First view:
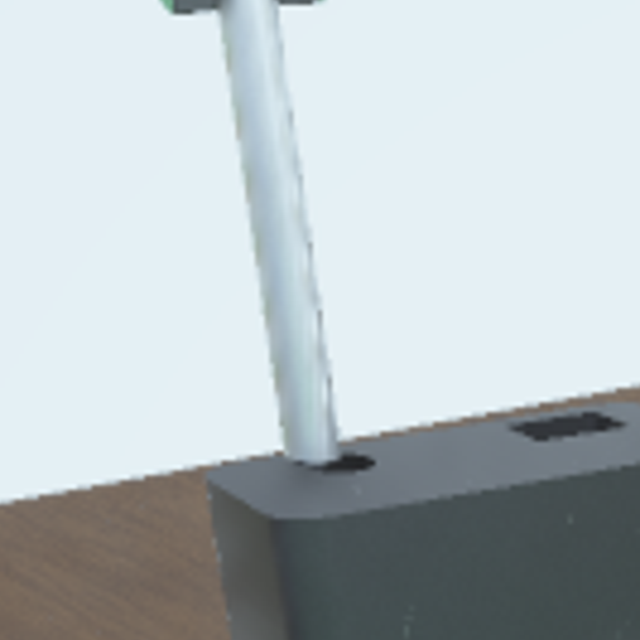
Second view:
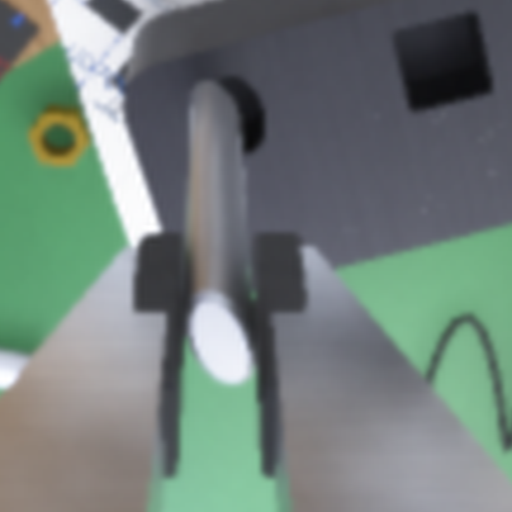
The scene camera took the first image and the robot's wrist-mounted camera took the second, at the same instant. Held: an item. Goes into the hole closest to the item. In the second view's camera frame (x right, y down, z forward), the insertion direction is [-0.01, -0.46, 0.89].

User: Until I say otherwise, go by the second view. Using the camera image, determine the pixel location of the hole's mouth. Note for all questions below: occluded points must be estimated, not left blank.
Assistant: (238, 115)
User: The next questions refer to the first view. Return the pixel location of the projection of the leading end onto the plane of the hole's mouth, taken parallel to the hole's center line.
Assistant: (314, 465)
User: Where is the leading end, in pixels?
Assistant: (314, 460)
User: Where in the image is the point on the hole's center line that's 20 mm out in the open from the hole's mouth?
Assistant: (322, 333)
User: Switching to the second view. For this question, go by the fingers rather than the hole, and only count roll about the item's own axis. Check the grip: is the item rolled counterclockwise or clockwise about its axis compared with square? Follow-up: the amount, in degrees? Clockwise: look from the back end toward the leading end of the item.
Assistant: counterclockwise, 20°
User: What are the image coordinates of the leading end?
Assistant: (215, 113)
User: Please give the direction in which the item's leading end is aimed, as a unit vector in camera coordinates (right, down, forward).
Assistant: [-0.01, -0.46, 0.89]
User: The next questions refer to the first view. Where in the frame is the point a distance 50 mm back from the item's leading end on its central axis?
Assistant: (265, 127)
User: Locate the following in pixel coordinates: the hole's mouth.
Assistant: (341, 463)
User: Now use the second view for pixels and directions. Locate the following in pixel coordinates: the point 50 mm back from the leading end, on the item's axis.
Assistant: (217, 227)
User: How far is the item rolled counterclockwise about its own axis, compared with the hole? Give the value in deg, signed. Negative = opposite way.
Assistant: +5
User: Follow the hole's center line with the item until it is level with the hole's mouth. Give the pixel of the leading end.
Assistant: (215, 112)
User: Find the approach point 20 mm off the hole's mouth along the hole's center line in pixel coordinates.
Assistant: (240, 155)
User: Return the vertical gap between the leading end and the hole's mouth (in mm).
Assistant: 0.7 mm
